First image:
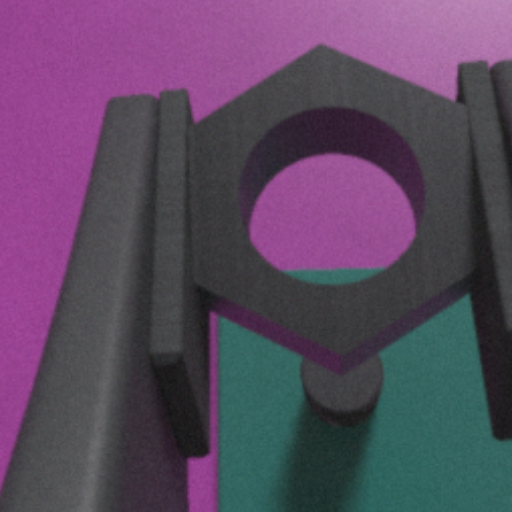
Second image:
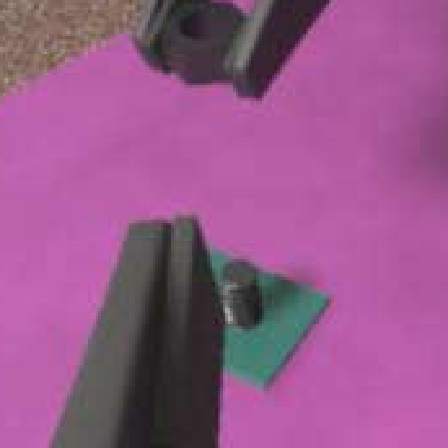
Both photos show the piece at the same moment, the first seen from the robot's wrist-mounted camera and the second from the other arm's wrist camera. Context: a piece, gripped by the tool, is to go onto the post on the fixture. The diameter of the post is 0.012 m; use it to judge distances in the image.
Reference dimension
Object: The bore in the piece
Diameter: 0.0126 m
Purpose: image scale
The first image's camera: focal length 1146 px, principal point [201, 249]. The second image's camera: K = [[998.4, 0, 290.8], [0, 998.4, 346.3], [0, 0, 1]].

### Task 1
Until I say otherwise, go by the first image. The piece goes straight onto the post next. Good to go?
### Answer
Yes. It's lined up and straight, so guide it straight on.
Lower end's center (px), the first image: [331, 232]
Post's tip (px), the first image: [341, 371]
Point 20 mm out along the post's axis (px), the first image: [340, 348]
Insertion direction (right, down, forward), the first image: [0.13, 0.24, 0.96]
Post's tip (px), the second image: [238, 272]
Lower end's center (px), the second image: [210, 61]
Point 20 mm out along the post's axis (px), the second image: [232, 225]
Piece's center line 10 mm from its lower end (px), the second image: [205, 25]
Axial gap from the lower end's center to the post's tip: 76.1 mm
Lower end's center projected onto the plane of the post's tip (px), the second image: [239, 272]
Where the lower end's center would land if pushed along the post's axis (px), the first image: [341, 372]

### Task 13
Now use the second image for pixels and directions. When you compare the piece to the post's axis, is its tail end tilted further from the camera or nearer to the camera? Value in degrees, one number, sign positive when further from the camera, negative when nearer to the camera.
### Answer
0.4
